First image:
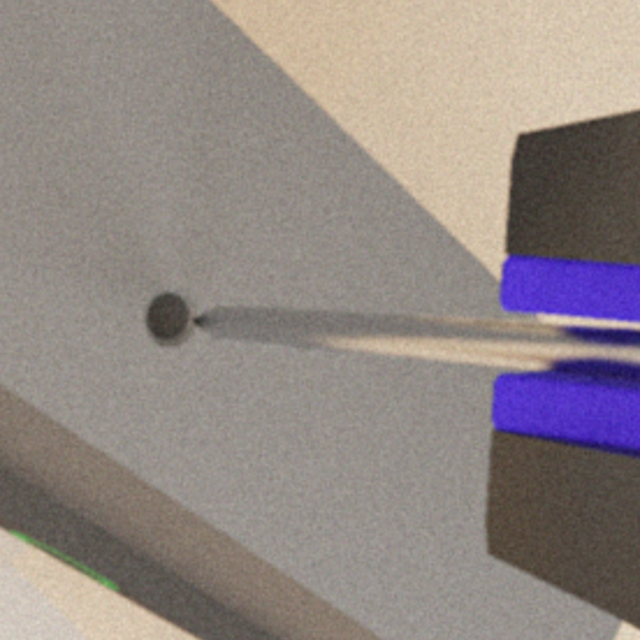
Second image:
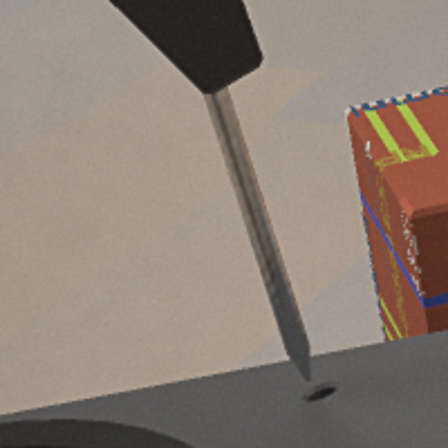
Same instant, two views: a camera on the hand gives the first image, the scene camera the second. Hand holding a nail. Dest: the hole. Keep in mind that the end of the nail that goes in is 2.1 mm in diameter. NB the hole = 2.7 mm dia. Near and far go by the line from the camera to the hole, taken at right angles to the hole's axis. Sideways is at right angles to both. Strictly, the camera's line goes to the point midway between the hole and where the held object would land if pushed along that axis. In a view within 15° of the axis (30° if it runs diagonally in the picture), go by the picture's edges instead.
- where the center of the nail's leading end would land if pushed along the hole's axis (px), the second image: (313, 394)
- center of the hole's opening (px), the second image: (320, 391)
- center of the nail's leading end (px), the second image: (308, 381)

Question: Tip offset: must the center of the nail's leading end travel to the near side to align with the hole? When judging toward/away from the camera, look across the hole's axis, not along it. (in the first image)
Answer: yes

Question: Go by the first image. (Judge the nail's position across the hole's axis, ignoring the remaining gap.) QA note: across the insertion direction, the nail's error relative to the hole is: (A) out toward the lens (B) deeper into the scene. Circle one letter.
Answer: B
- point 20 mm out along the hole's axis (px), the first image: (411, 351)
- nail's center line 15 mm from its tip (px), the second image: (257, 222)
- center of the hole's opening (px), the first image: (171, 316)
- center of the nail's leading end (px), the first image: (194, 320)

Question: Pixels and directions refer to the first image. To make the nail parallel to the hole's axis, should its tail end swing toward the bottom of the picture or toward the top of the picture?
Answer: down

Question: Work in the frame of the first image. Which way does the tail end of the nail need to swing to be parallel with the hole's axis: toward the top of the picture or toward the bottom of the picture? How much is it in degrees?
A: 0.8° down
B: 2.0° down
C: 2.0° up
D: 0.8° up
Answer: B

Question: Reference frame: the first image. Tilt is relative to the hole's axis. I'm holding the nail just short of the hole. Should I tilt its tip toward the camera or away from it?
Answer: Toward the camera.

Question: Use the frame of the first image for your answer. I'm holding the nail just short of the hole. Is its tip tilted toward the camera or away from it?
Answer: Away from the camera.
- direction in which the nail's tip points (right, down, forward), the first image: [-0.73, 0.02, 0.69]
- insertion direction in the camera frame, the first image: [-0.77, -0.03, 0.64]
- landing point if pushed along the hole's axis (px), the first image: (181, 318)
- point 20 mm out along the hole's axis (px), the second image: (235, 182)
